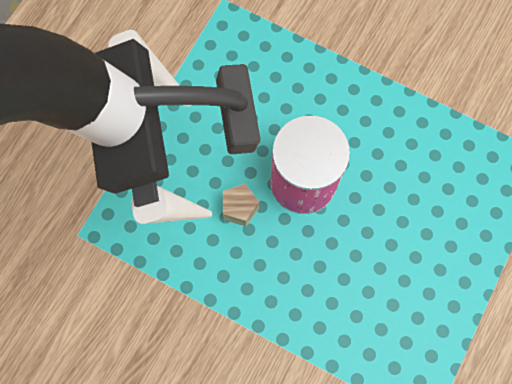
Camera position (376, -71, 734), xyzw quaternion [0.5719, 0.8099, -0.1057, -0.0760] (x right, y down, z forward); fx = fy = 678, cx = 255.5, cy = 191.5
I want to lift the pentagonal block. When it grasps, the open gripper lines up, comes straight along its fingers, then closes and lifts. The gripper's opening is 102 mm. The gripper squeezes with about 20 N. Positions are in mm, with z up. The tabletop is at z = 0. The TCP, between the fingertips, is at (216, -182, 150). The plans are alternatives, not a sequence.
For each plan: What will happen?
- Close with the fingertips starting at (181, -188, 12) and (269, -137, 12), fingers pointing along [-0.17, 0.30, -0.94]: A finger catches its edge, and pushes it aside.
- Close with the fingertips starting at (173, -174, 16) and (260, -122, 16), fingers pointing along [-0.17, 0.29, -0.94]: The body of the gripper hits the can on the way in.
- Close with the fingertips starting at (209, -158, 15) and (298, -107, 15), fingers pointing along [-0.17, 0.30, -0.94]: A finger hits the pentagonal block on the way in.
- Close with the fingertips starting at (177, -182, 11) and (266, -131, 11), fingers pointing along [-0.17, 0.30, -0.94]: It's held firmly, and lifts cleanly.
